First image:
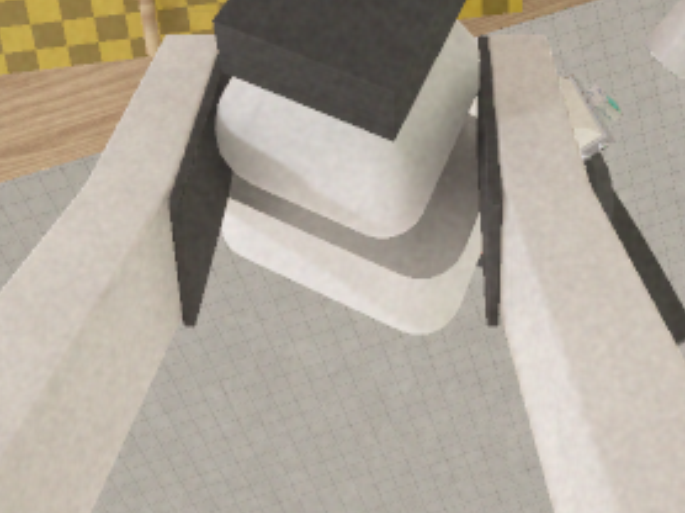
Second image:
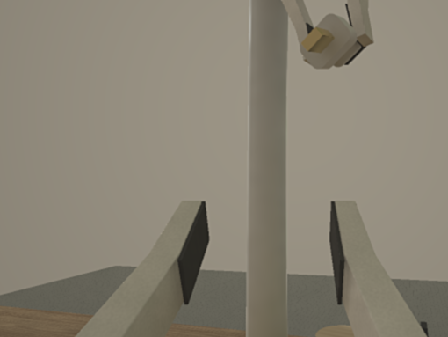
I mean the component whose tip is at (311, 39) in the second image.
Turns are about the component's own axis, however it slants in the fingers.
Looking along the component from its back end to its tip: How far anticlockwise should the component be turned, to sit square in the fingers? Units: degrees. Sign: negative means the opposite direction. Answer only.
+23

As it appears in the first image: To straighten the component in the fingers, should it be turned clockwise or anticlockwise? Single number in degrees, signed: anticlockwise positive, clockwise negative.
+23

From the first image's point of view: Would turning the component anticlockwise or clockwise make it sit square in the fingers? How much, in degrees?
23° anticlockwise
